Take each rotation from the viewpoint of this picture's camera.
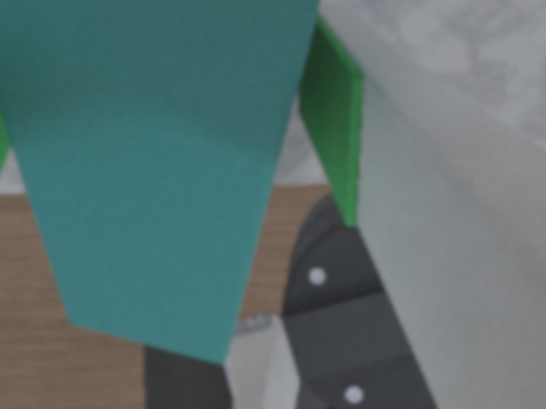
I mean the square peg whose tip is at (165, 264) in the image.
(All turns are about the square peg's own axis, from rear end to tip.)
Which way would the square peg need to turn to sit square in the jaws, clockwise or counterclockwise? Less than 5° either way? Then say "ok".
counterclockwise
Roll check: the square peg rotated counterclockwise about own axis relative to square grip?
no
